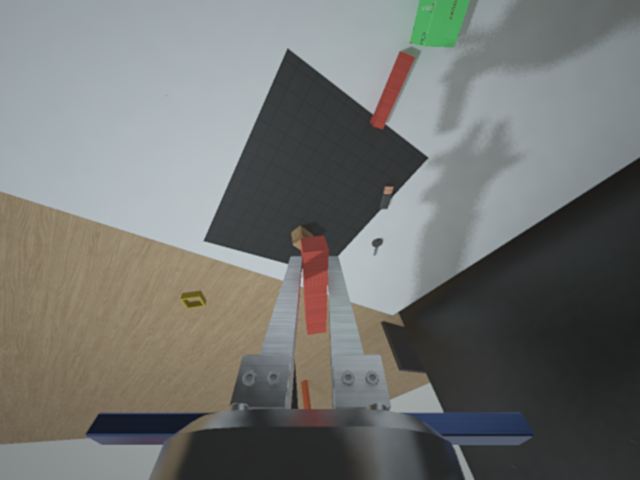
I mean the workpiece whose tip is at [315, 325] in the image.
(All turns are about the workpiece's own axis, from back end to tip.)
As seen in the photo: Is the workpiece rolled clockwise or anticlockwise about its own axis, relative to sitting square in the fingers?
anticlockwise
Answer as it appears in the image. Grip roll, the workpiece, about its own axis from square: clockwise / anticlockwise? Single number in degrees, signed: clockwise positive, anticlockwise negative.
-10
